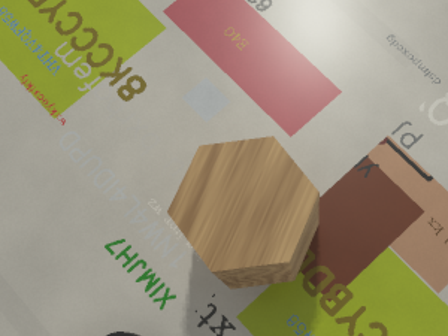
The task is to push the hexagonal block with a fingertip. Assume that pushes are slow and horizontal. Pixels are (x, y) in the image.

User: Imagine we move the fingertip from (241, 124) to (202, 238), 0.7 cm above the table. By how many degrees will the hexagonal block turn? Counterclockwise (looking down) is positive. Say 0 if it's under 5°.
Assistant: 54
